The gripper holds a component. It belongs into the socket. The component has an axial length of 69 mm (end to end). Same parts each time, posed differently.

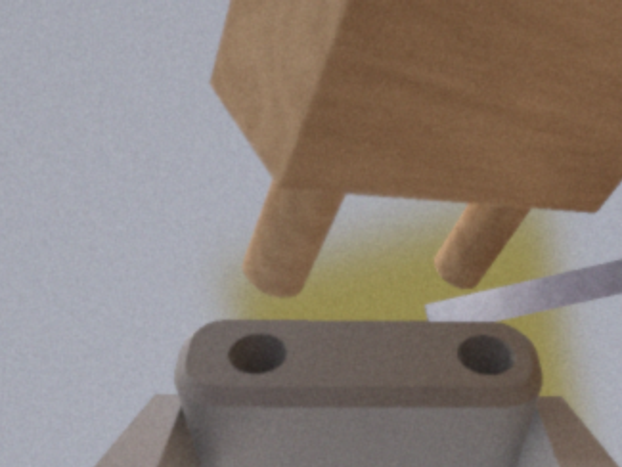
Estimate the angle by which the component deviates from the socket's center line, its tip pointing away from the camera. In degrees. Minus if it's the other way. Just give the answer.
-1
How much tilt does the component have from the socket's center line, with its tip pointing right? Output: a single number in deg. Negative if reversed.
-24
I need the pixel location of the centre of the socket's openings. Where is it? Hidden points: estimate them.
[372, 353]

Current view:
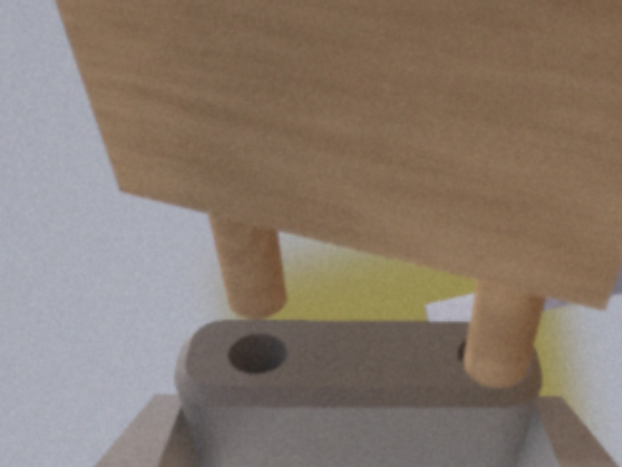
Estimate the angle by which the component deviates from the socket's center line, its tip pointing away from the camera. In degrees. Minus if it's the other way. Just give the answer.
1
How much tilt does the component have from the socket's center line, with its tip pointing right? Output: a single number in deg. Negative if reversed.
1
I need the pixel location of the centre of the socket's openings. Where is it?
[372, 353]

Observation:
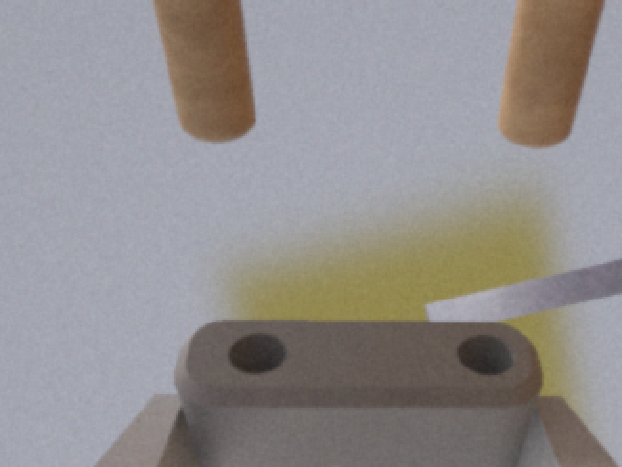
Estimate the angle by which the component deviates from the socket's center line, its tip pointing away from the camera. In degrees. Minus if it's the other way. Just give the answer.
0
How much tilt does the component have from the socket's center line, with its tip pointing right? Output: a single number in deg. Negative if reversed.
0
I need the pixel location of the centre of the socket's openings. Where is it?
[372, 353]

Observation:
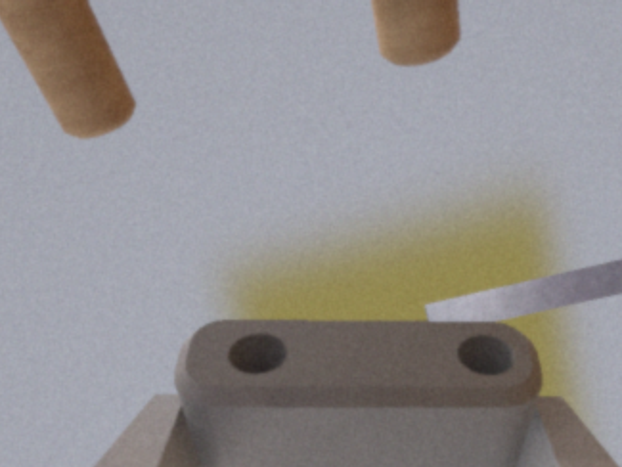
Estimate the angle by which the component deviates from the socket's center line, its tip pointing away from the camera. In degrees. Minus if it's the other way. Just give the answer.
-1
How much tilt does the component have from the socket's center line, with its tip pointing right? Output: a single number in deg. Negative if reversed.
12
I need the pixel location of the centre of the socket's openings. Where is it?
[372, 353]

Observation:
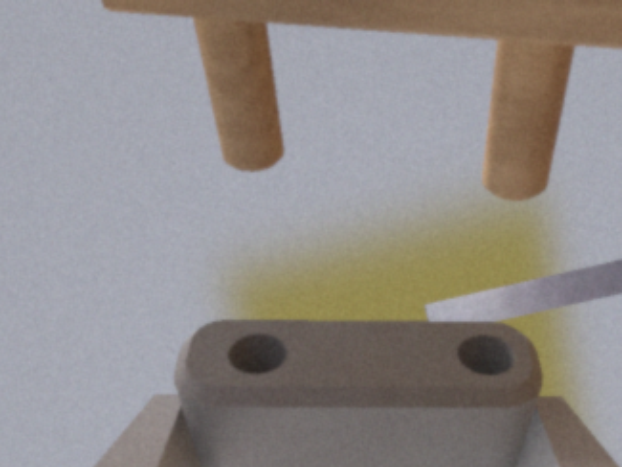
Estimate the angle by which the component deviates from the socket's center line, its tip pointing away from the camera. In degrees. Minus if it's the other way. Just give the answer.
0
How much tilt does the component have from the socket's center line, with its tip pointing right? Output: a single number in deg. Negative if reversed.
2
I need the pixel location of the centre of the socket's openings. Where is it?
[372, 353]
